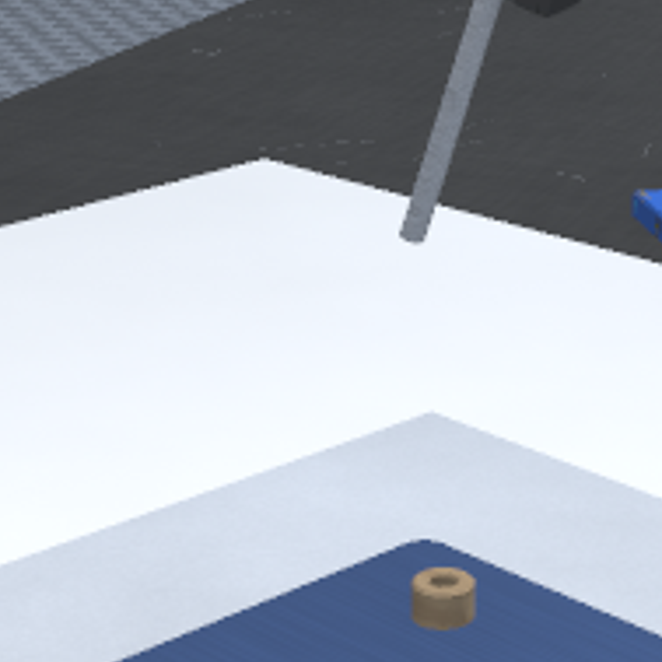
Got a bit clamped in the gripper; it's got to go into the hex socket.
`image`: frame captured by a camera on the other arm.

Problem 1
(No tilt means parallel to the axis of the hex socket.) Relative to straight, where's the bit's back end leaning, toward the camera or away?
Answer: It's leaning away from the camera.
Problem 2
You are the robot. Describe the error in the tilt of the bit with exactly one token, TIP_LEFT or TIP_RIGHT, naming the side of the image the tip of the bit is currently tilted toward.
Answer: TIP_LEFT
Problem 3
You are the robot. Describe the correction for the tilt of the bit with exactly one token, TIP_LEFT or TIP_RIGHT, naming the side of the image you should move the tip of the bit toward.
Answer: TIP_RIGHT
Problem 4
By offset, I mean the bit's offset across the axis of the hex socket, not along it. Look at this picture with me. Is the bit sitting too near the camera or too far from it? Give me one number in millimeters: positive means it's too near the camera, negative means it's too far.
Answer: +4.1 mm
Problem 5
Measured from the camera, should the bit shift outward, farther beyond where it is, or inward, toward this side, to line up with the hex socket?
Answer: Outward
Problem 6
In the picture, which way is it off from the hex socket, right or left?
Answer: left
